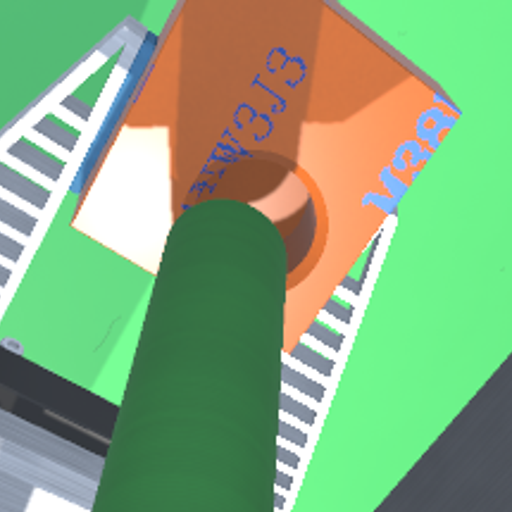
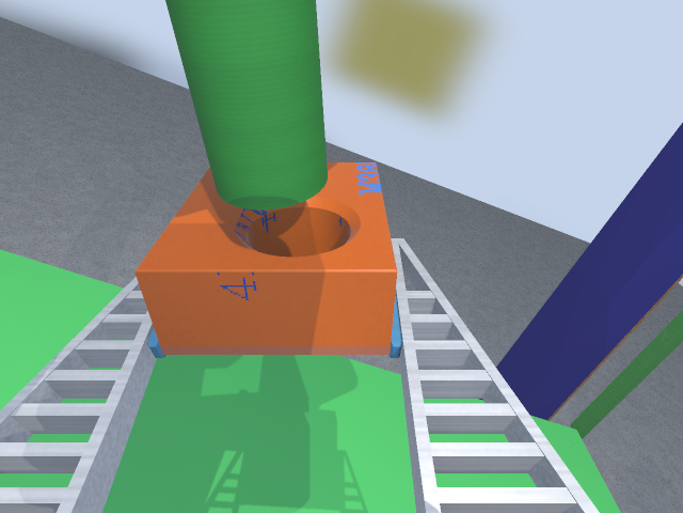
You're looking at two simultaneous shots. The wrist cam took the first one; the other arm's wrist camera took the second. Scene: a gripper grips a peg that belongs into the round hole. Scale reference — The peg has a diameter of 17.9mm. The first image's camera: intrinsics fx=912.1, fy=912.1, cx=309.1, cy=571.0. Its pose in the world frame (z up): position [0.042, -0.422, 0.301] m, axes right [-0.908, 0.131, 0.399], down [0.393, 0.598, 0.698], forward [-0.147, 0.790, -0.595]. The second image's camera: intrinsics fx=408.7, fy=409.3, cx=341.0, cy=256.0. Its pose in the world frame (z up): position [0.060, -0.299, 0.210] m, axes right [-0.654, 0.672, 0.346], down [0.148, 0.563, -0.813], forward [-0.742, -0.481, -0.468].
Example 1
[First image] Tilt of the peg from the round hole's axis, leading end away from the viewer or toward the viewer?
Toward

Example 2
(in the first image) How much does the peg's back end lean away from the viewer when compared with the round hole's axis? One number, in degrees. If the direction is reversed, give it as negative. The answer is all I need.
4

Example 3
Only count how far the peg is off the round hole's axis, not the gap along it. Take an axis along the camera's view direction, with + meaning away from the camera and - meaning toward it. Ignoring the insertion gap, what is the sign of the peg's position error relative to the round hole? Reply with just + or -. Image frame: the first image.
+

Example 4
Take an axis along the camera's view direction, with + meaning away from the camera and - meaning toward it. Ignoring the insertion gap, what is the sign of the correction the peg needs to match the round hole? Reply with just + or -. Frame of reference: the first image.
-
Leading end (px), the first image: (225, 260)
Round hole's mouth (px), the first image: (255, 228)
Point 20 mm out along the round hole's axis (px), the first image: (261, 280)
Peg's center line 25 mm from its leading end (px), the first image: (211, 349)
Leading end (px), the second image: (272, 179)
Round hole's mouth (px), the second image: (298, 222)
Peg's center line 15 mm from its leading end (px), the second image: (256, 83)
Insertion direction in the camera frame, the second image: [0.00, 0.83, 0.55]
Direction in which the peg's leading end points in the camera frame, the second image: [0.04, 0.77, 0.64]
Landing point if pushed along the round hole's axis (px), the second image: (277, 232)
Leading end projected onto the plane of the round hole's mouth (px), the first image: (224, 235)

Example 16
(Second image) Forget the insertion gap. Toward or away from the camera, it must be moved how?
Away from the camera
